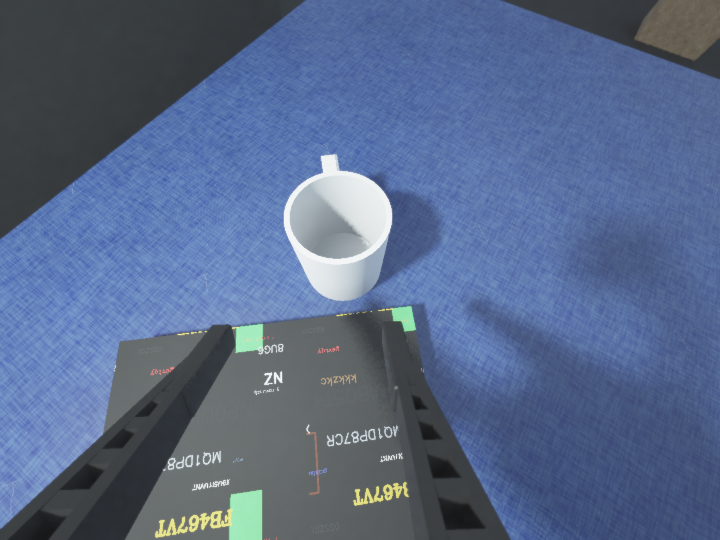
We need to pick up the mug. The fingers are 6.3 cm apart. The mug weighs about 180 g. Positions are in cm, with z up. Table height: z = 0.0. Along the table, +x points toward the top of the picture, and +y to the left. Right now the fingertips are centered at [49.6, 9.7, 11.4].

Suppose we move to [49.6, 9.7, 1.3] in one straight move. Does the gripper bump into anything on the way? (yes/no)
yes
